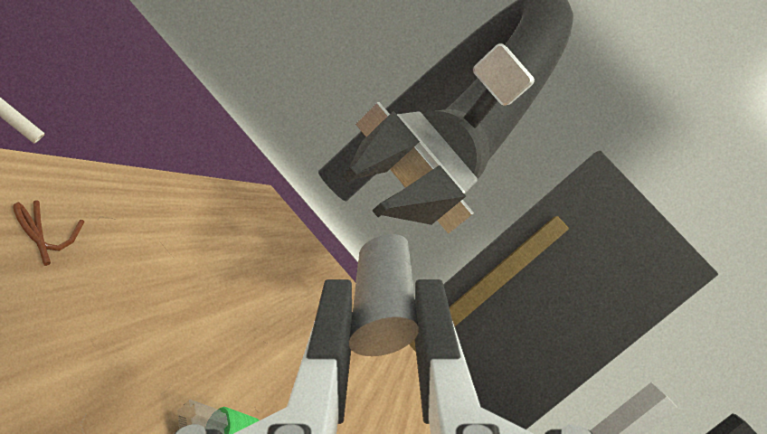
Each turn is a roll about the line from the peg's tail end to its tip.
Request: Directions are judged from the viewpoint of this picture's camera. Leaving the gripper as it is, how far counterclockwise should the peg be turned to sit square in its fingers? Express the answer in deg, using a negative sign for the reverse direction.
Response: -19
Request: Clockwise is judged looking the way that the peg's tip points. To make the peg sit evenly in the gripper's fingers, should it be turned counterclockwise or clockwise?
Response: Clockwise
